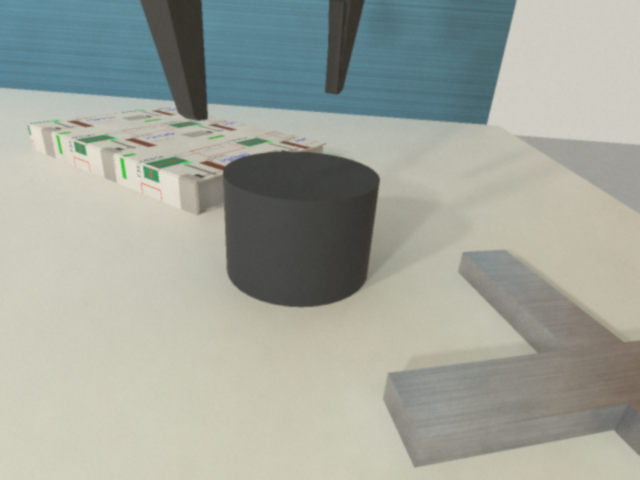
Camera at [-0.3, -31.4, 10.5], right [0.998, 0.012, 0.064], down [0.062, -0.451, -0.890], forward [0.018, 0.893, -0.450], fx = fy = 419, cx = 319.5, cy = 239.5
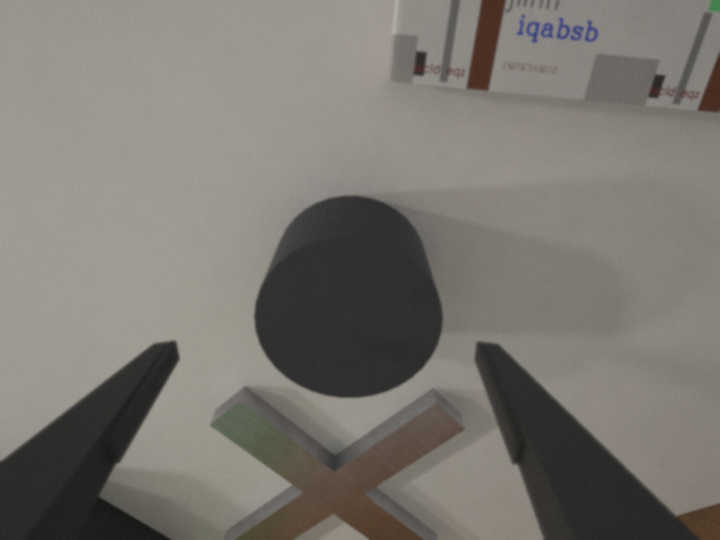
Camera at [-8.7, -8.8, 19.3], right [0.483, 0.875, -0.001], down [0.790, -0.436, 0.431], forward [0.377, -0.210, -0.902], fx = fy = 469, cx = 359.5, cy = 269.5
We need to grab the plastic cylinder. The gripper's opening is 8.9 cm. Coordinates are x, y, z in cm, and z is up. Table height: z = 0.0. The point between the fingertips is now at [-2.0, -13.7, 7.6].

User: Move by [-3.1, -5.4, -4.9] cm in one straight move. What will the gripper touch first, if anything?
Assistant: The plastic cylinder
